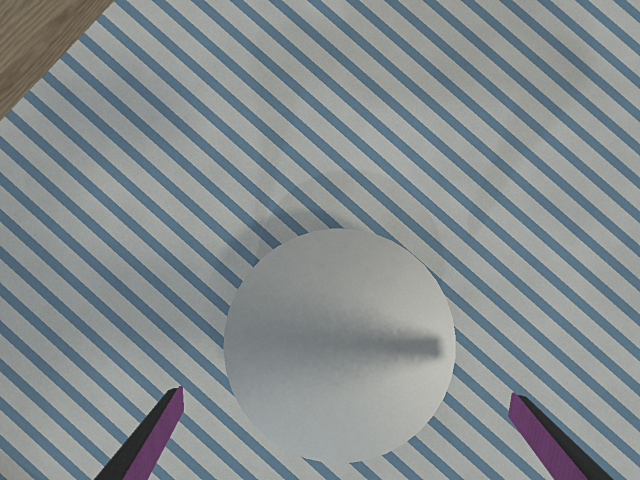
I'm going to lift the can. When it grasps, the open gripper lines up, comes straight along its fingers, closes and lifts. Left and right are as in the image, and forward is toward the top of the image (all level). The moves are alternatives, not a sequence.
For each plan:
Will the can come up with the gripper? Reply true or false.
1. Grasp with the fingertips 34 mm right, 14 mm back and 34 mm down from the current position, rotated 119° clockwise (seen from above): false
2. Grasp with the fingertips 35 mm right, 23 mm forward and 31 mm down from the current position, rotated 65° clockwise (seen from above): false
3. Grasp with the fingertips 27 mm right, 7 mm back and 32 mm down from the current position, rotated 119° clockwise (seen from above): false
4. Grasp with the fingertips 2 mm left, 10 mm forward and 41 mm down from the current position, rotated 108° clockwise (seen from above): true
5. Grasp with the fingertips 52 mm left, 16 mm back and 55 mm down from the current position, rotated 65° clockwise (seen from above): false
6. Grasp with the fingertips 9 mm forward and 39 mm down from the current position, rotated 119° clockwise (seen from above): true
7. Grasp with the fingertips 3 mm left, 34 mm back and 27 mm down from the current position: false
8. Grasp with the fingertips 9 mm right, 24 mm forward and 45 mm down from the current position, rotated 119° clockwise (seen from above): false
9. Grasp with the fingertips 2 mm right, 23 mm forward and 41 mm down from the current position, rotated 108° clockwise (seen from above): false
